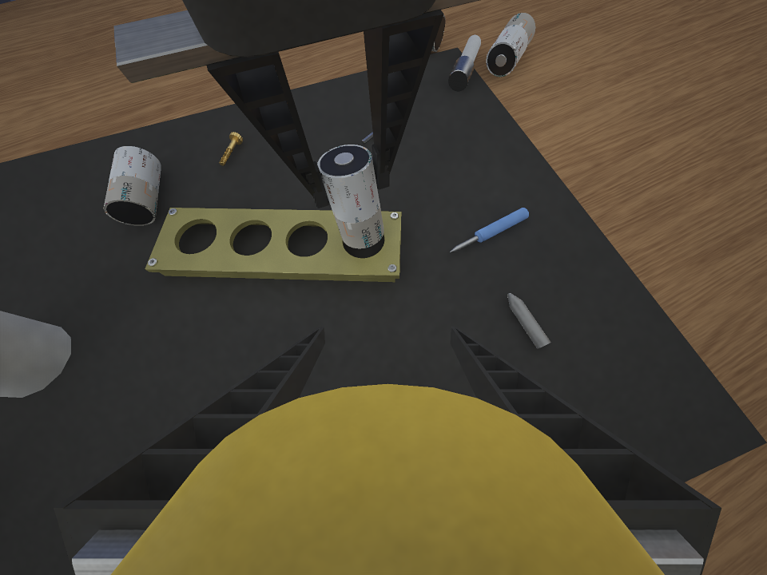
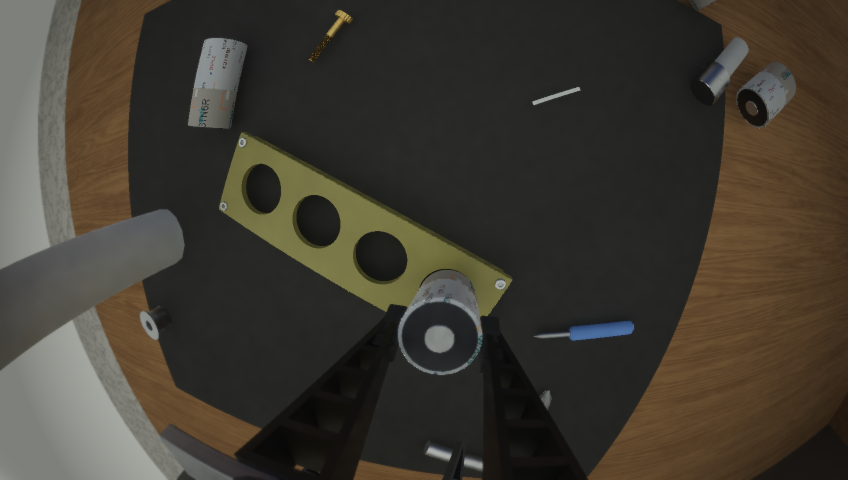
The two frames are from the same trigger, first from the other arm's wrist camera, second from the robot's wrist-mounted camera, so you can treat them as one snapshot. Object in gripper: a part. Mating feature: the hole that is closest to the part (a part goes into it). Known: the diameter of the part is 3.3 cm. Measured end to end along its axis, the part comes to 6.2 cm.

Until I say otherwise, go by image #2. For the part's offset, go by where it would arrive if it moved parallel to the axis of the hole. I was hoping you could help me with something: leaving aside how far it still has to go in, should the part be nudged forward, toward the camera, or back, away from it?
back
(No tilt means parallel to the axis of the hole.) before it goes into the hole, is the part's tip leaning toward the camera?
no
